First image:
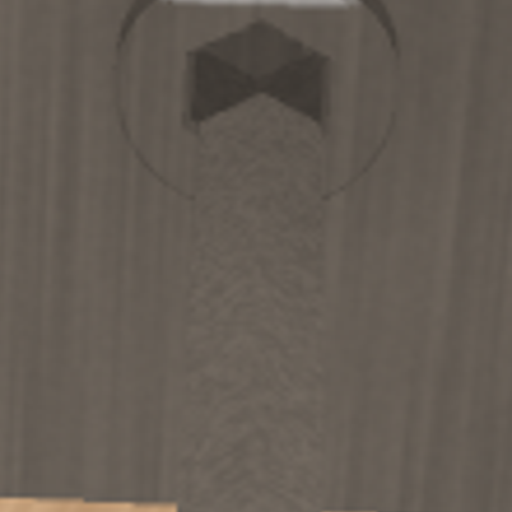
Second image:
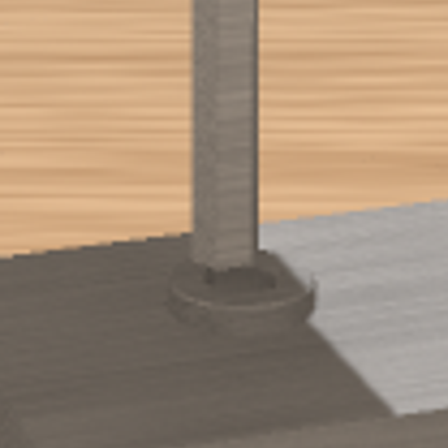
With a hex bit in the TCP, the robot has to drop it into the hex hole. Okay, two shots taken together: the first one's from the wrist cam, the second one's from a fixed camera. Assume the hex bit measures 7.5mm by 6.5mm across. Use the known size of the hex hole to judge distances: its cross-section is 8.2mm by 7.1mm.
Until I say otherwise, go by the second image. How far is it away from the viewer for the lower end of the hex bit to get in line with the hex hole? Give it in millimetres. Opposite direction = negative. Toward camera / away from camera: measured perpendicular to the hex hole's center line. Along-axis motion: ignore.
1.0

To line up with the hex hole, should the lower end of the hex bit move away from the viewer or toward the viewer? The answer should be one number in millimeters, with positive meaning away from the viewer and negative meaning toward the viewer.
1.0

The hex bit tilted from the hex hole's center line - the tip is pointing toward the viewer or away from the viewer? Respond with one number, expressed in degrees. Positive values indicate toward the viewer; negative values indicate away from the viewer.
0.0

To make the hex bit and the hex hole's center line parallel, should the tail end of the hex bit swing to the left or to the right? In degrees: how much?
0.0 deg
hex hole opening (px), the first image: (257, 94)
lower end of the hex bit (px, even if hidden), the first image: (260, 149)
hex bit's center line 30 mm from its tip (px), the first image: (250, 488)
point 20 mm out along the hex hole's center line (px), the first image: (250, 298)
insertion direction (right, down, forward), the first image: [-0.02, -0.38, 0.93]
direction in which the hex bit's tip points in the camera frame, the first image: [-0.02, -0.38, 0.93]
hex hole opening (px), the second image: (241, 276)
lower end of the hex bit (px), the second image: (224, 259)
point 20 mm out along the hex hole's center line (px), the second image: (242, 99)
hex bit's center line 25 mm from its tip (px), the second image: (225, 35)
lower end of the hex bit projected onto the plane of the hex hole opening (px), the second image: (224, 280)
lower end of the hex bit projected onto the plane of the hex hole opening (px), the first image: (261, 126)
